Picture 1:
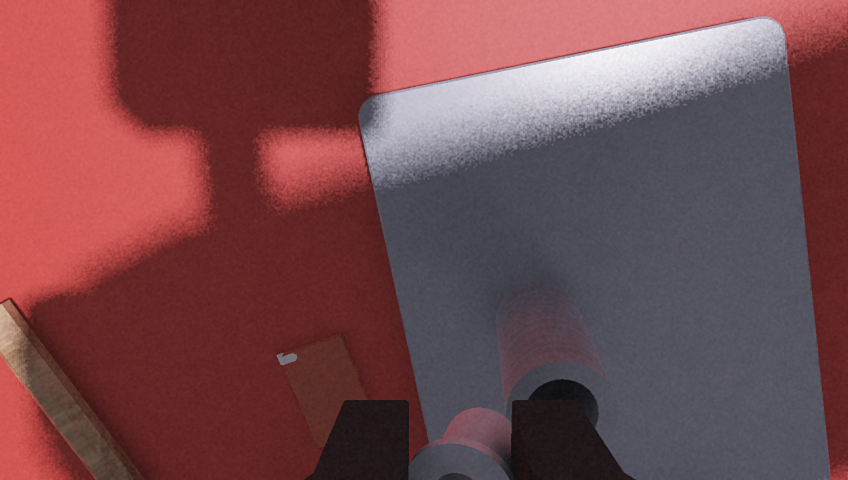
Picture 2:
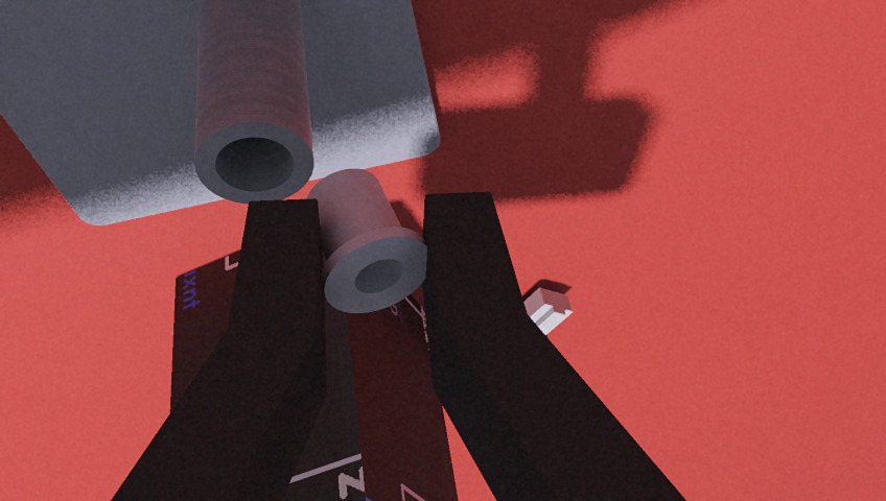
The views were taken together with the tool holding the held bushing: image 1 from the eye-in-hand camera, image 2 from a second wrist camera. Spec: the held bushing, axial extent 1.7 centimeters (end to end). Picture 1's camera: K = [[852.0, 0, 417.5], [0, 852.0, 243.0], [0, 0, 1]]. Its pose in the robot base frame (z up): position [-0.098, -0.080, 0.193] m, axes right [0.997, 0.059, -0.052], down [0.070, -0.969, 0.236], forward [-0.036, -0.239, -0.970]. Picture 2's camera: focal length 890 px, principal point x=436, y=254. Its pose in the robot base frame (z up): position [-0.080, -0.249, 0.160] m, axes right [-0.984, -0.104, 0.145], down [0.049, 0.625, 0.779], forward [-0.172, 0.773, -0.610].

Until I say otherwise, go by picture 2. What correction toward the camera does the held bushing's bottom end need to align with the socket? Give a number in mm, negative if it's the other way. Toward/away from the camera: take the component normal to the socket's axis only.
-1.4
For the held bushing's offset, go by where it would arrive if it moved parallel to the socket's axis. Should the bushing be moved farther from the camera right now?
Yes
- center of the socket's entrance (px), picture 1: x=561, y=413
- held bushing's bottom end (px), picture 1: x=483, y=442
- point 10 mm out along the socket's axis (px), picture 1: x=568, y=440
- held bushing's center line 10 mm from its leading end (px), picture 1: x=469, y=473
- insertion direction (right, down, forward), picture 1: [0.05, -0.24, 0.97]
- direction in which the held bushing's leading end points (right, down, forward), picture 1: [0.28, -0.24, 0.93]
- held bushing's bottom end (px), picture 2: x=343, y=197
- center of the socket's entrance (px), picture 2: x=255, y=165
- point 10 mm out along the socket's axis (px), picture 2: x=256, y=211
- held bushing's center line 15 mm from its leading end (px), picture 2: x=374, y=267
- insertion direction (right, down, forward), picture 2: [-0.15, -0.78, 0.61]
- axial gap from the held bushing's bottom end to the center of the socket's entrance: 9.6 mm
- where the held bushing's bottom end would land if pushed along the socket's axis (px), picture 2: x=338, y=154
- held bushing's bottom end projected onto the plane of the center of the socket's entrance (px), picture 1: x=481, y=417
